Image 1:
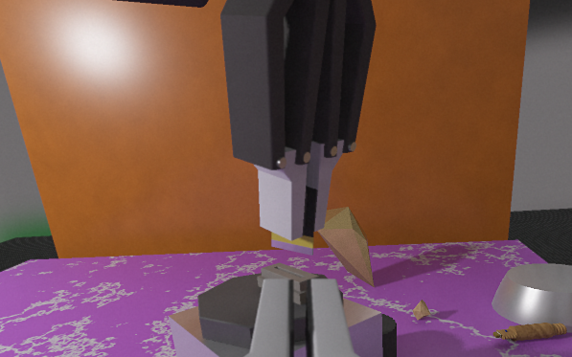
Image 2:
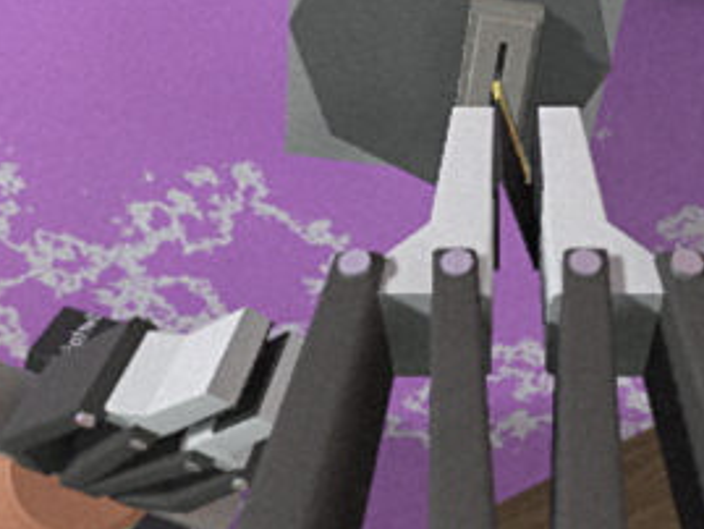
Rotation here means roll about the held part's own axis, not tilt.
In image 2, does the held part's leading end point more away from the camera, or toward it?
Away
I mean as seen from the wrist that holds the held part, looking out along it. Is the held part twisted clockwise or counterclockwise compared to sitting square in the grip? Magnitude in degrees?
Counterclockwise, 15.9°
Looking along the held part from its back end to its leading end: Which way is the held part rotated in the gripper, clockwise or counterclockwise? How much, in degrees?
Counterclockwise, 15.9°
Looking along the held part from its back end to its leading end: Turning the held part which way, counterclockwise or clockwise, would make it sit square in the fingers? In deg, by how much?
Clockwise, 15.9°
